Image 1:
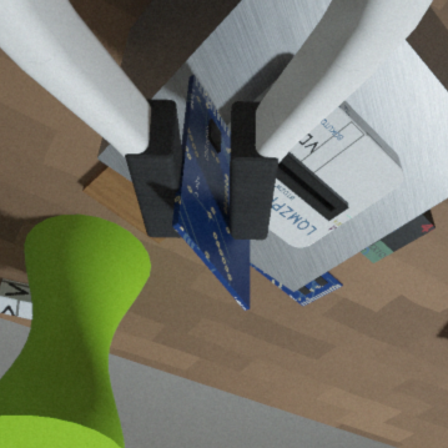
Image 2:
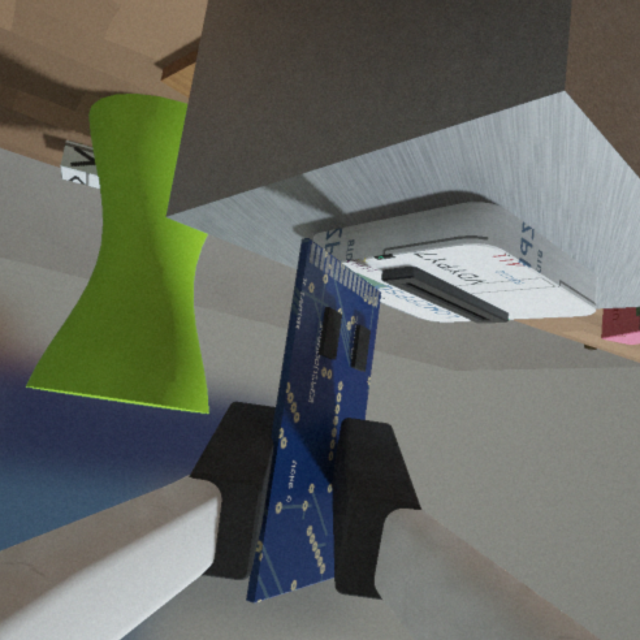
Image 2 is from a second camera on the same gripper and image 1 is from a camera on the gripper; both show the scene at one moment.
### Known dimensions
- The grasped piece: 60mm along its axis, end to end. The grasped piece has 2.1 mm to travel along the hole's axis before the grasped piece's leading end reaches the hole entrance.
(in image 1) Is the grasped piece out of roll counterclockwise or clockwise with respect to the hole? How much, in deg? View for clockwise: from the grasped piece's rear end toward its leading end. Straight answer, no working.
Clockwise, 18 degrees
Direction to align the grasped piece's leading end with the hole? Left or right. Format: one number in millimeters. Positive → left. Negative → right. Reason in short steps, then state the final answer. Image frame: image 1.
Leading end at (221, 121), hole at (300, 183)
Gap along the axis ≈ 2.1 mm
Pushed straight in, it lands at (221, 117)
Its miss has a component of 77.2 px left
Scale that way ≈ 3.15 px/mm
Offset = 77.2 / 3.15 = 24.5 mm
Answer: -24.5
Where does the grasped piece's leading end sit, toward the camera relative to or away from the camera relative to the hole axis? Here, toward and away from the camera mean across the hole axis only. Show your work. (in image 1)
Image 1: leading end at (221, 121), hole at (300, 183)
Image 2: leading end at (346, 268), hole at (449, 303)
Let g be the gap along the axis, d the offset away from image 1's camera, and s the offset to the right in image 1
s ≈ -24.5 mm
In image 1 it looks -20.5 mm out along the axis: 0.64 g + 0.77 d + 0.07 s = -20.5
In image 2 it looks -5.1 mm out along the axis: 0.97 g + 0.24 d + 0.03 s = -5.1
Solving: g = 1.9 mm, d = -26.0 mm
Answer: Toward
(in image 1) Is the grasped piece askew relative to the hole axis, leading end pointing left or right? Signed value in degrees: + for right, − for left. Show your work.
Leading end at (221, 121)
50 mm back along its center line: (215, 240)
If it were straight, that would be at (215, 240)
The difference has a component of 0.0 px right
At about 4.04 px/mm, that's 0.0 / 4.04 = 0.0 mm
Its rear end leans asin(0.0 / 50) = 0° that way
Answer: 0
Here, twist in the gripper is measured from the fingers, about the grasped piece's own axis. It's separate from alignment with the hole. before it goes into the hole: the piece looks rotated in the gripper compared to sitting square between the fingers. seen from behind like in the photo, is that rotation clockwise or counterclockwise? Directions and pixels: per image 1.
counterclockwise
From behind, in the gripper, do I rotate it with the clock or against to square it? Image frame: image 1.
with
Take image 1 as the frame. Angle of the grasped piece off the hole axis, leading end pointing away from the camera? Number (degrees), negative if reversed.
0
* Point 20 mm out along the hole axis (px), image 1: (304, 224)
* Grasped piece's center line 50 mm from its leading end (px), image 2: (310, 528)
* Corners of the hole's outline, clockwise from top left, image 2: (402, 284), (409, 283), (489, 319), (482, 320)
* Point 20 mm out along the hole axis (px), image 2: (440, 386)
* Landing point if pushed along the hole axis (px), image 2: (347, 257)
